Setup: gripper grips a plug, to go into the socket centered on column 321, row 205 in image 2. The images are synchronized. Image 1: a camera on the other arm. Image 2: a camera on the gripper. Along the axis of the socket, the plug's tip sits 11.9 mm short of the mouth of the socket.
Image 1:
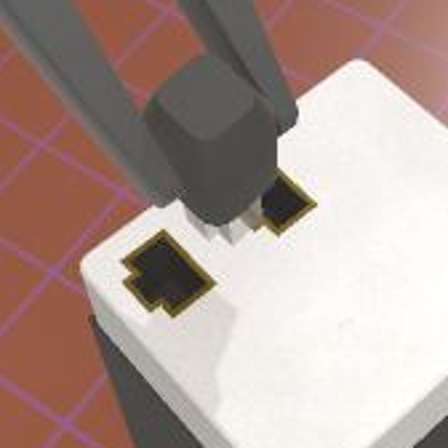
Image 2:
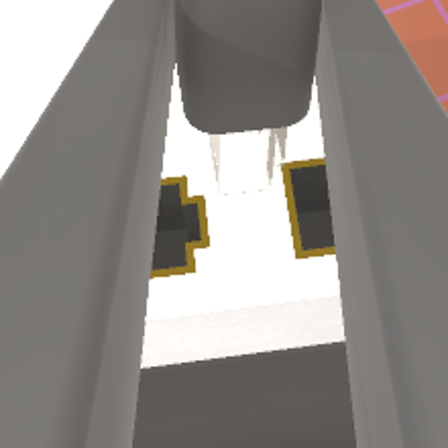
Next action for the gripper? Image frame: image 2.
Tilt the plug's back end 4° left and 8° closer to the camera, pivoting on its tip. Turn it 2° clockwise, as seen from its back end. Move the plug 10.9 mm right and 1.6 mm closer to the camera. Then slide it straight in.
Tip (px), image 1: (223, 208)
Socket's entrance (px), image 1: (168, 272)
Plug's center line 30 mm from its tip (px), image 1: (210, 126)
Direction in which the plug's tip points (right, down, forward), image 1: [0.02, 0.48, 0.88]
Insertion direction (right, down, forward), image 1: [0.04, 0.61, 0.79]
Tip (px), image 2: (237, 156)
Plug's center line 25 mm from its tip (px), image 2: (244, 23)
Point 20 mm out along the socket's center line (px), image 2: (325, 134)
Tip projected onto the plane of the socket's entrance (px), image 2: (241, 196)
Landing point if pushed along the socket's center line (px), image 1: (228, 245)

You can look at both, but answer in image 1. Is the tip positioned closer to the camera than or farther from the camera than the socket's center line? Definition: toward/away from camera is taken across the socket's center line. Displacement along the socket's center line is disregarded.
Farther

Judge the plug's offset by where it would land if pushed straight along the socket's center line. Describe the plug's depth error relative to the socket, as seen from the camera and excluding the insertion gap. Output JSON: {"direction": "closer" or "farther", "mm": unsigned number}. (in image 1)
{"direction": "farther", "mm": 2.9}
